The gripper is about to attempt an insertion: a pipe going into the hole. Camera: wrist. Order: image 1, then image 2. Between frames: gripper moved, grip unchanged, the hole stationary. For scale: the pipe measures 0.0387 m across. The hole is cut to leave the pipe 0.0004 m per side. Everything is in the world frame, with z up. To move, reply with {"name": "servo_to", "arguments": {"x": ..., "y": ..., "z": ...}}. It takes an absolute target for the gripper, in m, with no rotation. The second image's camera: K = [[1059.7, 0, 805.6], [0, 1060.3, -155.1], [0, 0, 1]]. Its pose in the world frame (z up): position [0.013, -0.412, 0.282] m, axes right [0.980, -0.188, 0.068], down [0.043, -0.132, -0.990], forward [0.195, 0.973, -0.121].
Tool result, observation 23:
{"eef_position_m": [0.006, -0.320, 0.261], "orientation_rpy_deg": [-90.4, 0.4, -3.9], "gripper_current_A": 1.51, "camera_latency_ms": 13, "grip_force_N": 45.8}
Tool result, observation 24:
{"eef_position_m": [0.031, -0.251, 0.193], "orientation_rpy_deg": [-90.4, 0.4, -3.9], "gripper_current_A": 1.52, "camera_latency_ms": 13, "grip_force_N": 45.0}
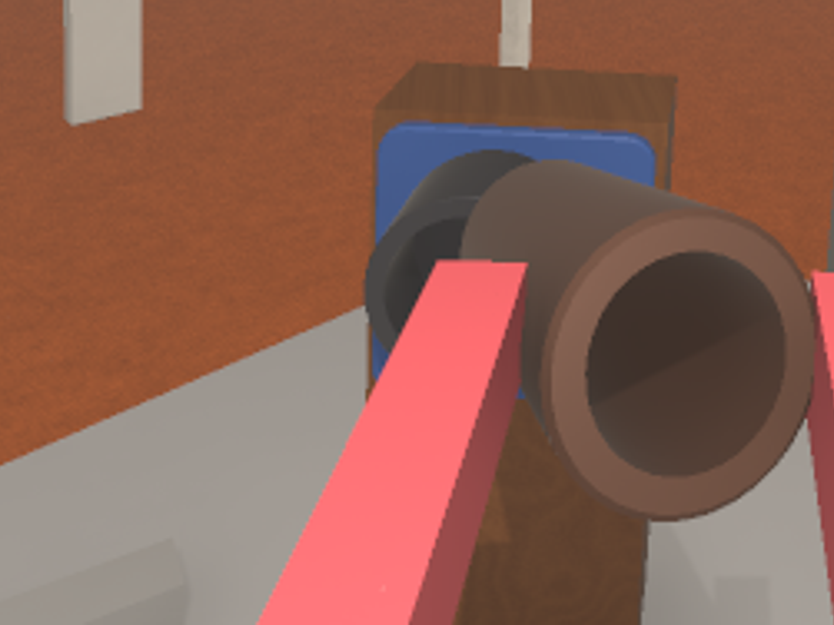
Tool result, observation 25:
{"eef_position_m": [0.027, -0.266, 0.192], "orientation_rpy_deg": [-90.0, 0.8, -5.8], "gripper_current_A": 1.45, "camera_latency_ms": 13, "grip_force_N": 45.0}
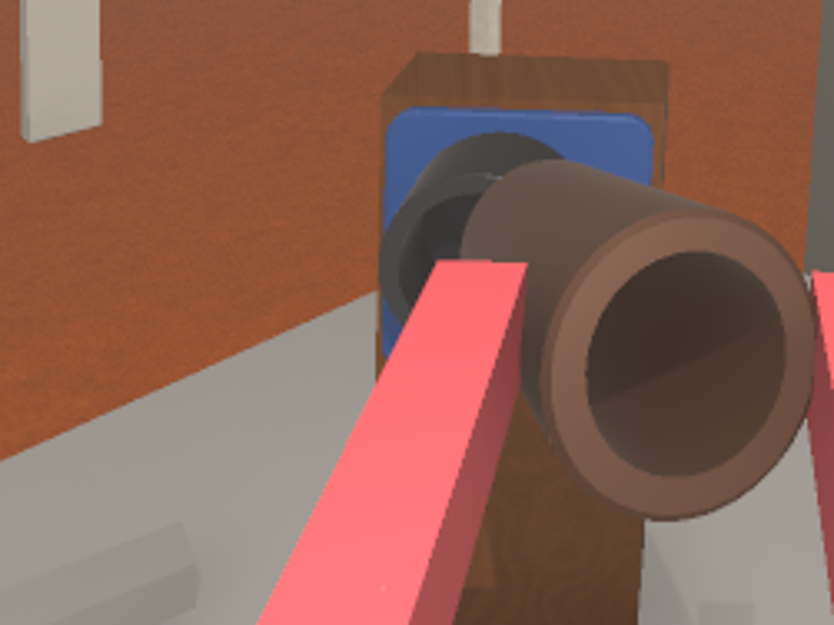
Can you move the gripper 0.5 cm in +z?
{"name": "servo_to", "arguments": {"x": 0.027, "y": -0.266, "z": 0.197}}
